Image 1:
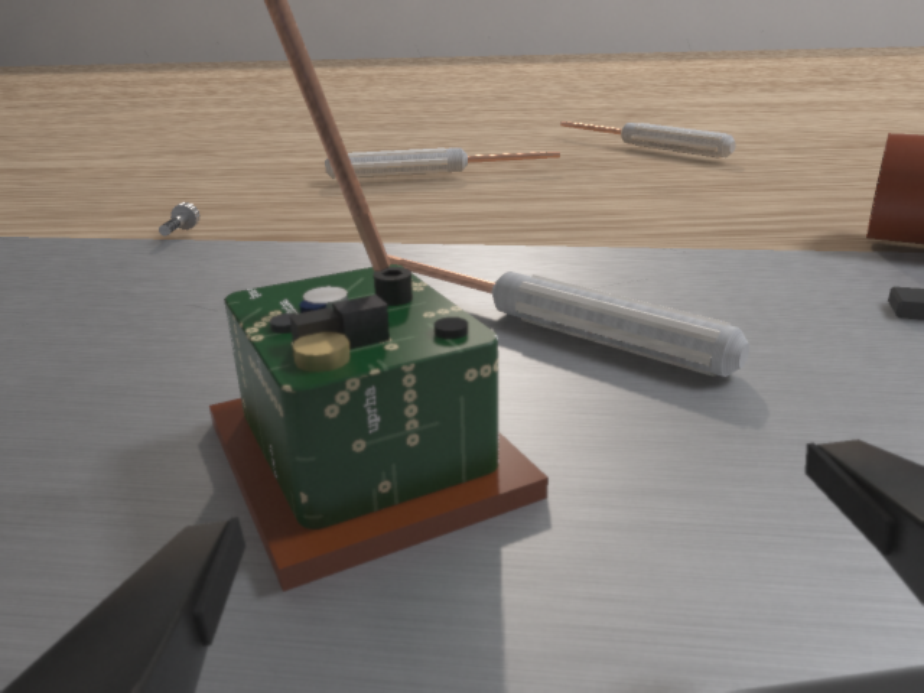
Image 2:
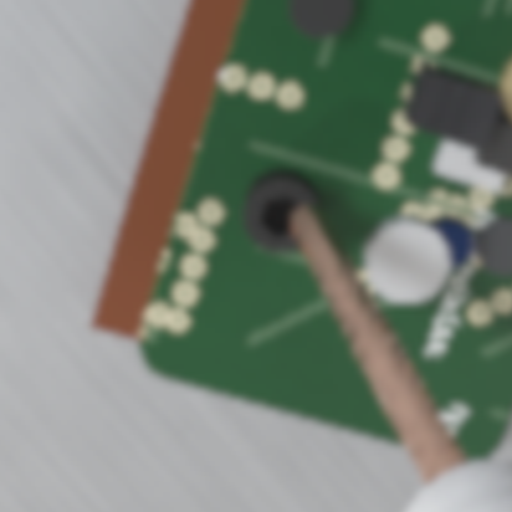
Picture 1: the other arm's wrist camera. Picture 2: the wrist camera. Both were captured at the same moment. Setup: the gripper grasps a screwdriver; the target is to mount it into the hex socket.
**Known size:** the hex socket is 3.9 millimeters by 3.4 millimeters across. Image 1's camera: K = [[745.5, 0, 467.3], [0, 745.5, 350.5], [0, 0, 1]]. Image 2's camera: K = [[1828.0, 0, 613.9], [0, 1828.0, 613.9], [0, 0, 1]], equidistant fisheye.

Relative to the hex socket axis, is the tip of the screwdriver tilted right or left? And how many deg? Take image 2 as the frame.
Left, 12°

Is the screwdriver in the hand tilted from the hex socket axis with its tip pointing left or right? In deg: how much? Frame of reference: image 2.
Left, 12°

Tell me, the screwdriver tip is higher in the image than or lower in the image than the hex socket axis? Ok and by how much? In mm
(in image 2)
0.0 mm

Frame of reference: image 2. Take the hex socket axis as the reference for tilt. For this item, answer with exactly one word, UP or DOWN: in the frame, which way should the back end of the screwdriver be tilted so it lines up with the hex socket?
UP

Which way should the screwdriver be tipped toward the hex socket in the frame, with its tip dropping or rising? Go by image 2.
dropping
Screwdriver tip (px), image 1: (382, 267)
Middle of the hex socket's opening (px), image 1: (392, 273)
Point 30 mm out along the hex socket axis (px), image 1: (380, 90)
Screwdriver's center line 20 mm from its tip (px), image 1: (337, 154)
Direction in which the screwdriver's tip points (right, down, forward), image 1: [0.31, 0.85, 0.44]
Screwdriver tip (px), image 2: (306, 219)
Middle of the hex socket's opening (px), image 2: (281, 217)
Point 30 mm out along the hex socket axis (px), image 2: (277, 319)
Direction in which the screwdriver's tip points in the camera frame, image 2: [-0.36, -0.58, 0.73]
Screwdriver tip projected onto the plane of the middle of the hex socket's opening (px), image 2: (306, 214)
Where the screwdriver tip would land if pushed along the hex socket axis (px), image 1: (383, 276)

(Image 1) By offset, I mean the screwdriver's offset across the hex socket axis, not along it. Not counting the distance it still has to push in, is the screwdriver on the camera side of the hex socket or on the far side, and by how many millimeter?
On the camera side, 1.5 mm.

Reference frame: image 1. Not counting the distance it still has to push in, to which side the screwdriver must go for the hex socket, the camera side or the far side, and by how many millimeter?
To the far side, 1.5 mm.
